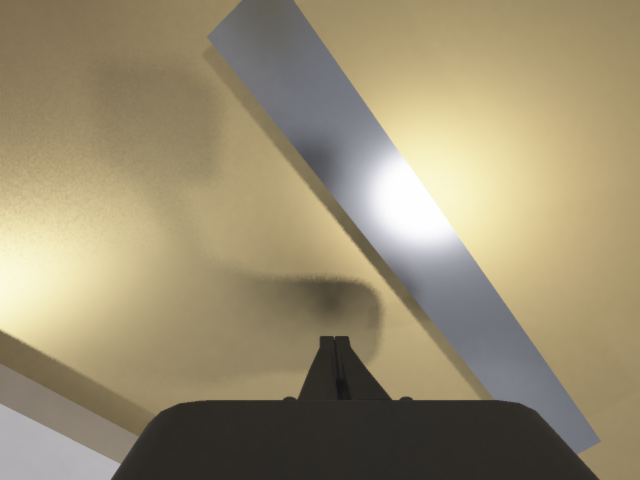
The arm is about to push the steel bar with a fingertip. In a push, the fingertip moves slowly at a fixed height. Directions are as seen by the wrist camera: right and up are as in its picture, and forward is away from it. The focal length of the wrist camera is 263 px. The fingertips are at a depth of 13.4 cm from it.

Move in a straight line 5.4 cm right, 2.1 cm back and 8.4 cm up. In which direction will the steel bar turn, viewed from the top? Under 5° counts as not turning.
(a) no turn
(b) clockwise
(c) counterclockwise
b
